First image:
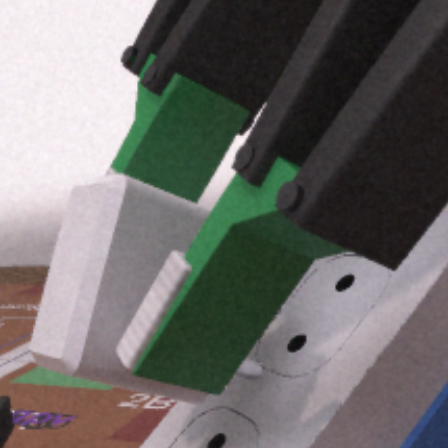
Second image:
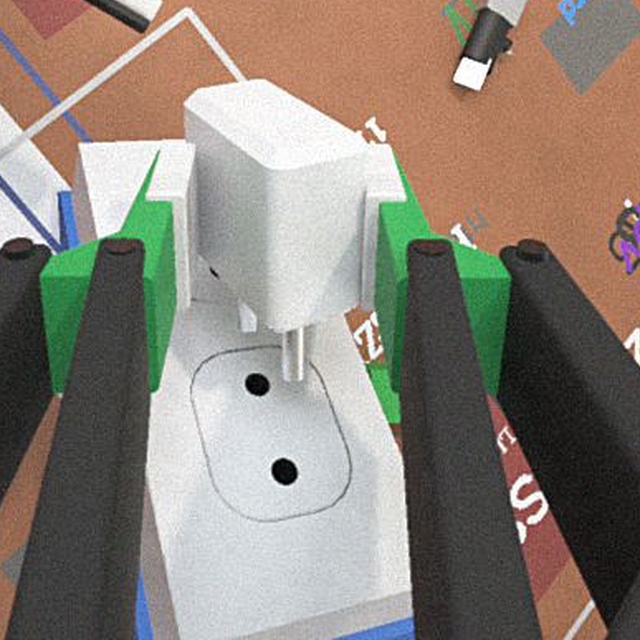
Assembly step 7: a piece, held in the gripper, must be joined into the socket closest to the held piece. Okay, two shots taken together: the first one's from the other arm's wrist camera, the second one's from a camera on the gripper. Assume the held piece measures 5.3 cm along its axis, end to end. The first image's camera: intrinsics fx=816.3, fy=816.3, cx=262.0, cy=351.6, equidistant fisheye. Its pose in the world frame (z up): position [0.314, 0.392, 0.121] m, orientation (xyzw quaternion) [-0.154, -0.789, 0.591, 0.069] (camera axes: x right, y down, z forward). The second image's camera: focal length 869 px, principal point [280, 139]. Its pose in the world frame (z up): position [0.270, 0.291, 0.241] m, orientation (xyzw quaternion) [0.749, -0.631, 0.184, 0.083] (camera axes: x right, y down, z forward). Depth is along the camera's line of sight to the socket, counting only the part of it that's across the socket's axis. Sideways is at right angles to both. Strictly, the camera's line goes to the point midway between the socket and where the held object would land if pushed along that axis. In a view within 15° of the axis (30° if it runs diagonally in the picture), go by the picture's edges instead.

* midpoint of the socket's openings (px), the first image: [321, 312]
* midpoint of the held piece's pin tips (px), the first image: [266, 331]
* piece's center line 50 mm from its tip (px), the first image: [79, 272]
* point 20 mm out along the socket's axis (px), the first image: [272, 255]
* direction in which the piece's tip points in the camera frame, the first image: [0.73, 0.21, 0.65]
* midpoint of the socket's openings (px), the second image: [270, 426]
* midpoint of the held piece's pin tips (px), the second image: [269, 351]
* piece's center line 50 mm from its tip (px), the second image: [269, 125]
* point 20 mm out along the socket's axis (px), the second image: [296, 374]
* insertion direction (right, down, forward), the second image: [-0.25, 0.70, 0.67]
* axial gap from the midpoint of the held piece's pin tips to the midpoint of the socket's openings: 7.4 mm
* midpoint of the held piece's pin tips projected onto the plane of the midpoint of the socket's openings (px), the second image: [261, 370]
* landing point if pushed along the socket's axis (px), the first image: [284, 351]
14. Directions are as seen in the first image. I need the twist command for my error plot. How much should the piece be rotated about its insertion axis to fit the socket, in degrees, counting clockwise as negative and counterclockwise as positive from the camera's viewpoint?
-8°
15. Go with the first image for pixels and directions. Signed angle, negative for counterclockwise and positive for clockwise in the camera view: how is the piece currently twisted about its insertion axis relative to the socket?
-8°
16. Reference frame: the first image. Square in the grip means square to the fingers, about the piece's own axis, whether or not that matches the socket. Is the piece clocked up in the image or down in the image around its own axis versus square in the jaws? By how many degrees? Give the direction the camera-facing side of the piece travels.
up, 29°
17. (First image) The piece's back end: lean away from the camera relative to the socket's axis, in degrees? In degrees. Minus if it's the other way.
-14
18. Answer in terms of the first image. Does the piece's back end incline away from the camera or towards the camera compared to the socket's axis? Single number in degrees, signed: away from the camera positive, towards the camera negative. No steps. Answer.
-14
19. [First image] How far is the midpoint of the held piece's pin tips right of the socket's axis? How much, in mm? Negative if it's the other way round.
-12.4
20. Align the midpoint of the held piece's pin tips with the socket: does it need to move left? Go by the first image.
no
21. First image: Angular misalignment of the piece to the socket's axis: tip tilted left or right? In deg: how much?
right, 21°
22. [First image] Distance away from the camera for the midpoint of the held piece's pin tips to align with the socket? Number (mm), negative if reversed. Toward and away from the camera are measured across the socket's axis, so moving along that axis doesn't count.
2.0
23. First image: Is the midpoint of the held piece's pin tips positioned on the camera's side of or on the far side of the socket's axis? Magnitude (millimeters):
camera's side, 2.0 mm
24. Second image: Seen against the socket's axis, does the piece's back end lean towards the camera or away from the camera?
away
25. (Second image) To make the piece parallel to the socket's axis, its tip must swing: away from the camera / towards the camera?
away
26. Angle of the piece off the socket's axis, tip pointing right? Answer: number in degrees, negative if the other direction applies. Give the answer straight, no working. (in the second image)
20
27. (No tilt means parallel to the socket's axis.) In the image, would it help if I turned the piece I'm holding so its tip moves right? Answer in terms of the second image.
No
